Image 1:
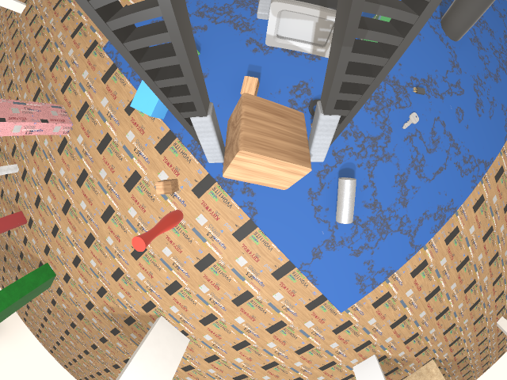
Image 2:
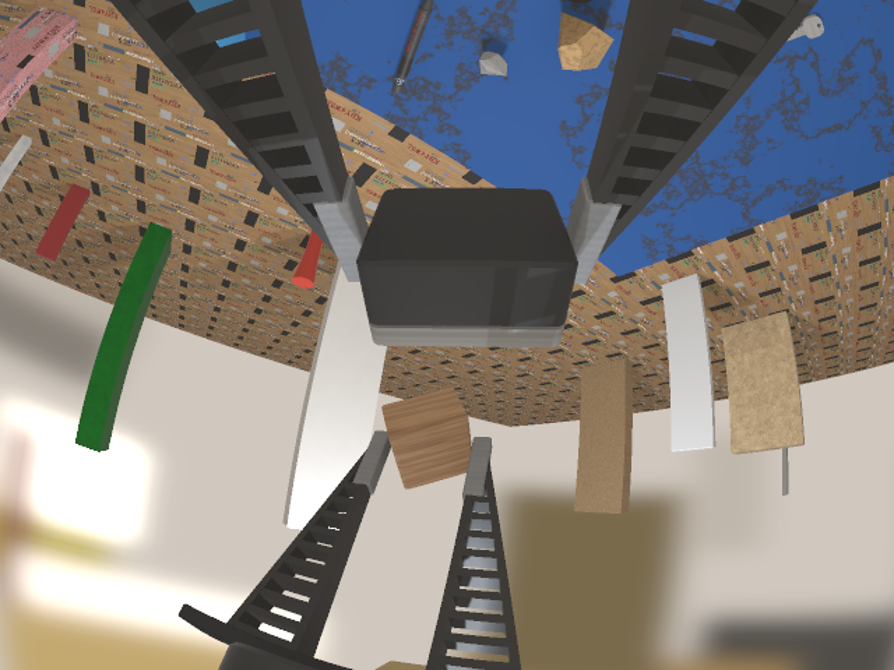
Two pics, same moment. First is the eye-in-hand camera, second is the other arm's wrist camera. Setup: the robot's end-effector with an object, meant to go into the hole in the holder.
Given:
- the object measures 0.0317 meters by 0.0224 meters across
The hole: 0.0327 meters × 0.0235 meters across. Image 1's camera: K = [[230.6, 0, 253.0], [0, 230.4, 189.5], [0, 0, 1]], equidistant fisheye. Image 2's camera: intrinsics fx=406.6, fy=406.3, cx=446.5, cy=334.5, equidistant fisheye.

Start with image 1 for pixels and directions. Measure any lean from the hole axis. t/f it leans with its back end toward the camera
true
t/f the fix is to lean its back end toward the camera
false
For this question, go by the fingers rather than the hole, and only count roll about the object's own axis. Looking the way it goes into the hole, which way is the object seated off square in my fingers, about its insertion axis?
Clockwise
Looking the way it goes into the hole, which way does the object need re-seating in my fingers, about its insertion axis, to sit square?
Counterclockwise
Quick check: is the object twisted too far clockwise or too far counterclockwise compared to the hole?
clockwise
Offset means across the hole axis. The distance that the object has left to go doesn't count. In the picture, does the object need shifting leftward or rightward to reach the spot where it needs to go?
It needs shifting rightward.
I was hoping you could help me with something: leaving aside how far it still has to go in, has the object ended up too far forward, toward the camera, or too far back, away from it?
back
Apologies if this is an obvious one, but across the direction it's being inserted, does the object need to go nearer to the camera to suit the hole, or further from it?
nearer
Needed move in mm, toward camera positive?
4.2 mm
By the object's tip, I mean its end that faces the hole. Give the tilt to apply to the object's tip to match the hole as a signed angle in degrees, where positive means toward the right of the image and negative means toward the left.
+7.3°
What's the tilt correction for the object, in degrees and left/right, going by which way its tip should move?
7.3° right
